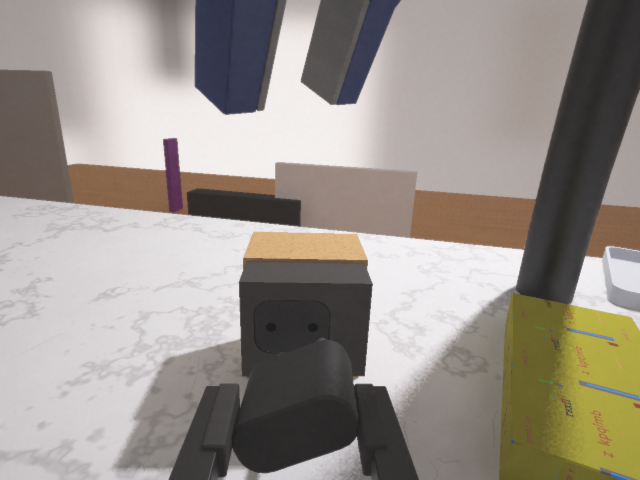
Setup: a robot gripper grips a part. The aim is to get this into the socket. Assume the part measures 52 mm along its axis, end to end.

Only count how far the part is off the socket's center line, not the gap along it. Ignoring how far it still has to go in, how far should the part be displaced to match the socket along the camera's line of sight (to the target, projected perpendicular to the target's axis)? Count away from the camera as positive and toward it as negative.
-5 mm
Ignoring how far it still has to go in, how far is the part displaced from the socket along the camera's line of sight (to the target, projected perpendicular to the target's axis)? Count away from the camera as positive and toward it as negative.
+5 mm
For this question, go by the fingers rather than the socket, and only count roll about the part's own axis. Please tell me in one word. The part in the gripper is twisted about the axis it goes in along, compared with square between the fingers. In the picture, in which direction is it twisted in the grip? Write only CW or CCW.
CCW
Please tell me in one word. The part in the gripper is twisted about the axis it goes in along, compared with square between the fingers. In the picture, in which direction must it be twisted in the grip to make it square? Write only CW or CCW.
CW
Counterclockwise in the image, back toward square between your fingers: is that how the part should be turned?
No
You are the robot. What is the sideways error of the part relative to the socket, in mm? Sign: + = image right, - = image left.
+5 mm
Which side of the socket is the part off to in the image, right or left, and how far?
Right, 5 mm
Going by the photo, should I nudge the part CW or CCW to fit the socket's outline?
Nudge it 24° CW.
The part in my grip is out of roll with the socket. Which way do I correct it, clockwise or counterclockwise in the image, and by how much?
Clockwise, by 24°.
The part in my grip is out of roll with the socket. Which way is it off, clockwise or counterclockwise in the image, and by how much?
Counterclockwise, by 24°.
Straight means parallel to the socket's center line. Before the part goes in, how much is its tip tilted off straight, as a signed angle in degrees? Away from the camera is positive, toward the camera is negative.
+4°
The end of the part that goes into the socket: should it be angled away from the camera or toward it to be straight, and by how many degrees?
Toward the camera, 4°
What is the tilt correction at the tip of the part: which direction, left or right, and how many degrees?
Left, 3°
